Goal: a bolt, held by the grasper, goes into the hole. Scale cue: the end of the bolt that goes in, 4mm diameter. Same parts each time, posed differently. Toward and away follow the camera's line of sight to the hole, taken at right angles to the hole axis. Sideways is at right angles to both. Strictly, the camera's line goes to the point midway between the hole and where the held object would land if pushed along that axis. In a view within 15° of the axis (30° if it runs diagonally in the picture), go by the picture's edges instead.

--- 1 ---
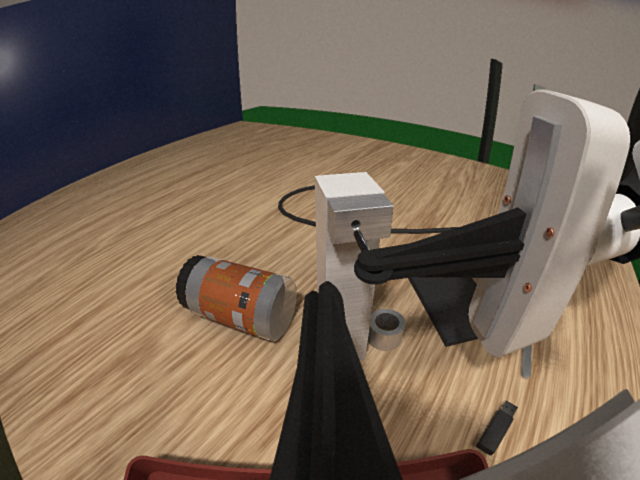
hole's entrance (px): (355,224)
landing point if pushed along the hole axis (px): (352,225)
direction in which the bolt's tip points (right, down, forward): [-0.19, -0.61, 0.77]

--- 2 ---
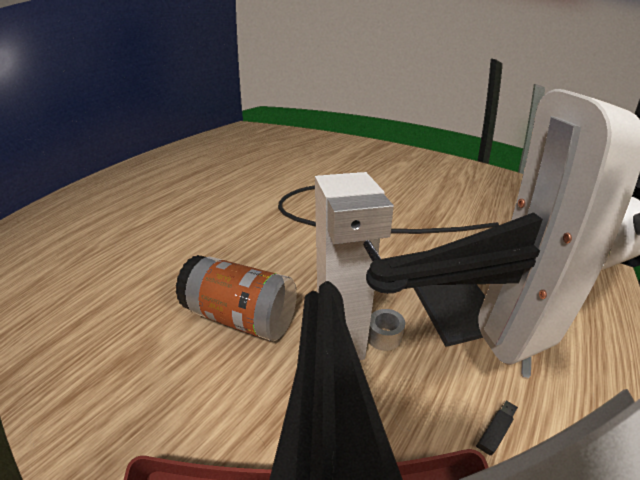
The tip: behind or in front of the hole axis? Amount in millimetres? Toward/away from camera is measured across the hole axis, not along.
0.0 mm
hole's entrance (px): (355,224)
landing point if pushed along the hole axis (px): (355,224)
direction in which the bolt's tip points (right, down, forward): [-0.20, -0.53, 0.83]

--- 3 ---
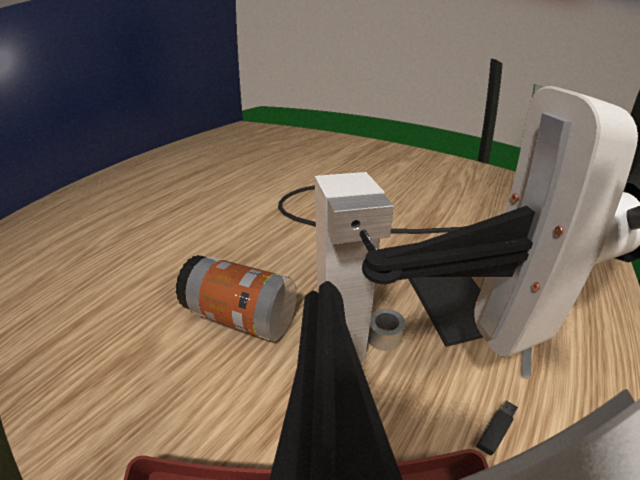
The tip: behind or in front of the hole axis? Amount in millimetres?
1.9 mm in front
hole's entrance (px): (355,224)
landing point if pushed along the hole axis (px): (355,221)
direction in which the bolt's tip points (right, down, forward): [-0.21, -0.59, 0.78]

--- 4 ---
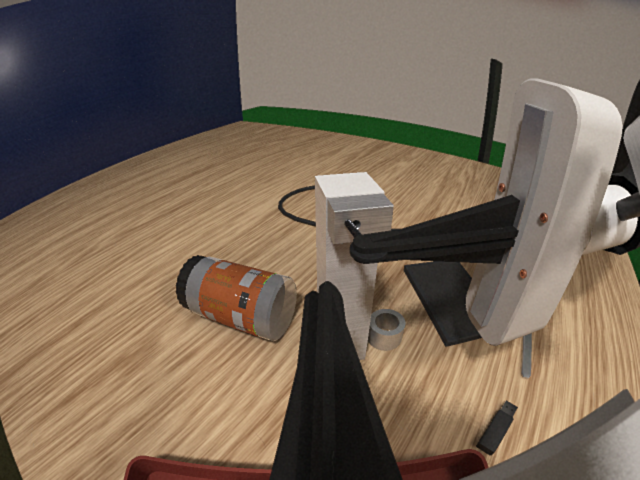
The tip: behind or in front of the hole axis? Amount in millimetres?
3.7 mm in front
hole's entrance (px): (355,224)
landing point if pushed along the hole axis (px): (347,222)
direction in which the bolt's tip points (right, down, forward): [-0.29, -0.51, 0.81]

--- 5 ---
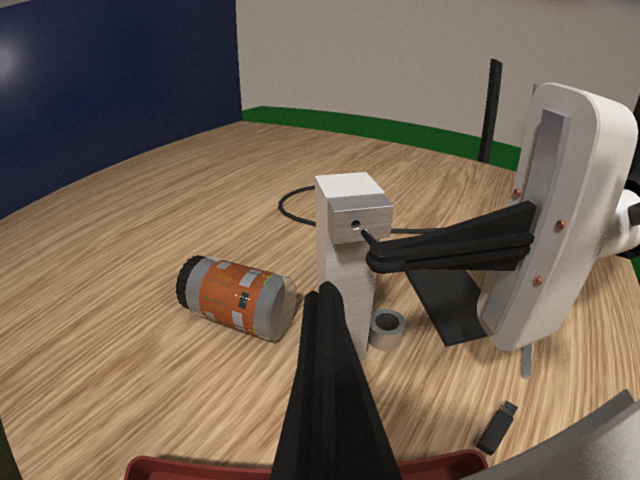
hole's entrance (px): (355,224)
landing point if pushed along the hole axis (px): (358,223)
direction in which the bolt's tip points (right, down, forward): [-0.24, -0.46, 0.85]

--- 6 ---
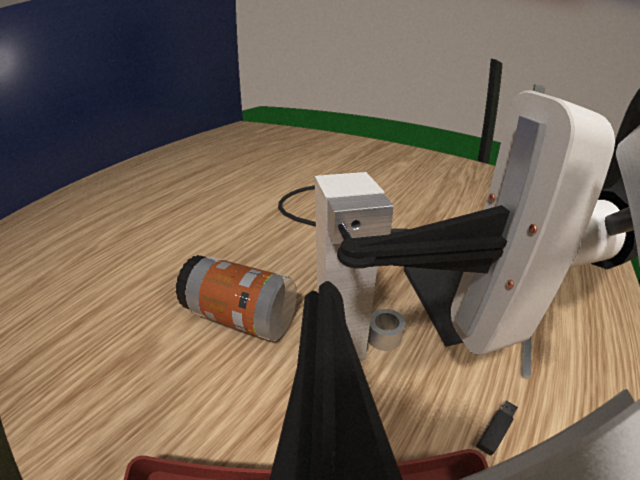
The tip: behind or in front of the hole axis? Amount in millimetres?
4.3 mm in front
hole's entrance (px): (355,224)
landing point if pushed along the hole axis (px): (340,225)
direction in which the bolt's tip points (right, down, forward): [-0.20, -0.52, 0.83]
